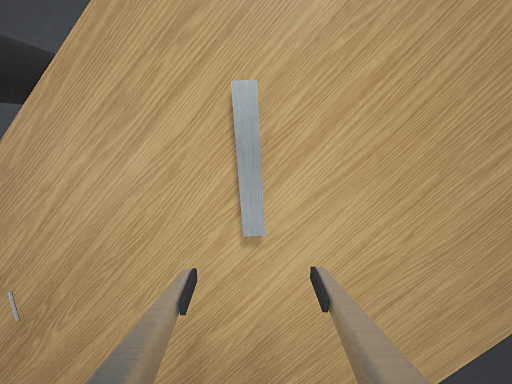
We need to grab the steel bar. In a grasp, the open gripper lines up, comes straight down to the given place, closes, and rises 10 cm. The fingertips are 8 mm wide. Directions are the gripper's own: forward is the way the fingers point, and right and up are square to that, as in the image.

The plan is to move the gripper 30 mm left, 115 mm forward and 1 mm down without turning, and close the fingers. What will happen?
A finger hits the steel bar on the way in.

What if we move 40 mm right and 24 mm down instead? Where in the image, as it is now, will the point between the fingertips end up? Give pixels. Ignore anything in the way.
(327, 311)

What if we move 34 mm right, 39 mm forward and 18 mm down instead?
(303, 261)

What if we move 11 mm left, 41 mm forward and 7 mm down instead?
(238, 247)

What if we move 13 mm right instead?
(279, 272)

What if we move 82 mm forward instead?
(253, 215)

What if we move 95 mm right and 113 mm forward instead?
(350, 201)

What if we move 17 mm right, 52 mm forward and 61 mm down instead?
(275, 300)

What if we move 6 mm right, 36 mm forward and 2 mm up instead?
(262, 238)
